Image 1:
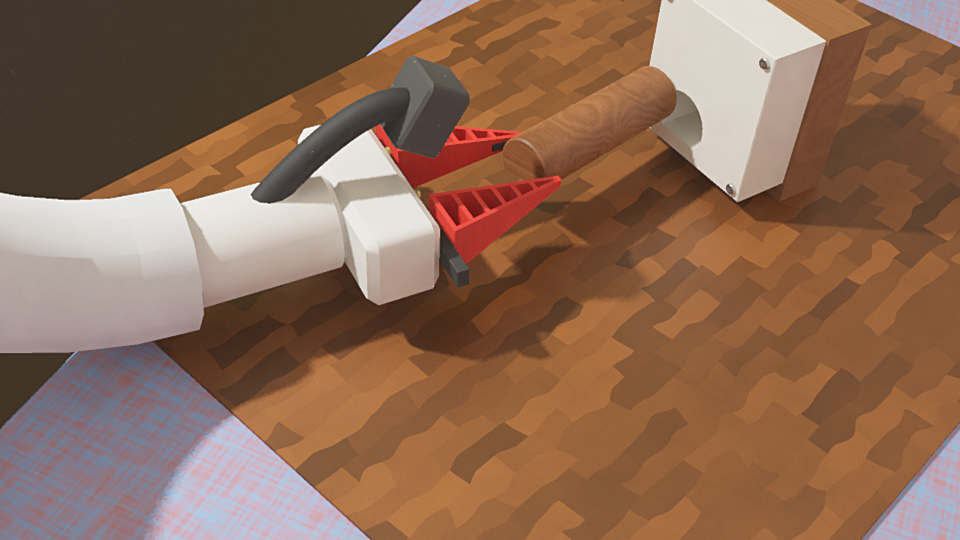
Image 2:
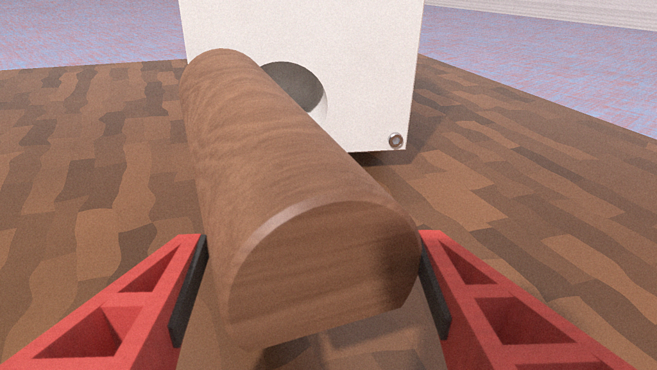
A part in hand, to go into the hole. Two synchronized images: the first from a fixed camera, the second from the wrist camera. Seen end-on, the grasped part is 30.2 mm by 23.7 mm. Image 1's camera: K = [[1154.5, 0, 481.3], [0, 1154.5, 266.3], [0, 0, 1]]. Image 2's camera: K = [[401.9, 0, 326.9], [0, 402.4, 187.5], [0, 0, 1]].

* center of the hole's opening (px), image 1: [680, 120]
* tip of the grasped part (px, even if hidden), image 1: [655, 91]
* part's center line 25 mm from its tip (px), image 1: [625, 108]
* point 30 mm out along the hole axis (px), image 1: [637, 137]
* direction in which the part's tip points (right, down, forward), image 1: [0.71, -0.44, 0.55]
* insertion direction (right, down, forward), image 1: [0.84, -0.34, 0.43]
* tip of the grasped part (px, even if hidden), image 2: [224, 92]
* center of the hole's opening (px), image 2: [282, 108]
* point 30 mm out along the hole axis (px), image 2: [288, 140]
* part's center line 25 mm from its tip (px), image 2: [236, 115]
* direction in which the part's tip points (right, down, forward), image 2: [-0.35, -0.46, 0.82]
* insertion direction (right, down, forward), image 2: [-0.16, -0.50, 0.85]
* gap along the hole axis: 3 mm
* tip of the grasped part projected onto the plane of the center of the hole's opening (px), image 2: [225, 90]
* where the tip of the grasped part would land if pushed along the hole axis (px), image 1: [659, 90]
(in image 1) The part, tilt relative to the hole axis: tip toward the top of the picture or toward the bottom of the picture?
up
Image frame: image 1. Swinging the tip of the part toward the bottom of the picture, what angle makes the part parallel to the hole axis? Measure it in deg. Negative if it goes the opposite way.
7
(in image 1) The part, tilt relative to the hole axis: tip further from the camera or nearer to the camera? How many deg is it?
9 degrees further
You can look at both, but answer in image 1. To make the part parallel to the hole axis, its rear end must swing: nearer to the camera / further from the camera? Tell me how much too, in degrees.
9 degrees further
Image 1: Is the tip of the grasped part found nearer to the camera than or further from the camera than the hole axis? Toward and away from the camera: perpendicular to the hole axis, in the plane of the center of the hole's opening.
further
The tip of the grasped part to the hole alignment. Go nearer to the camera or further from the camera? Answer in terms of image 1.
nearer
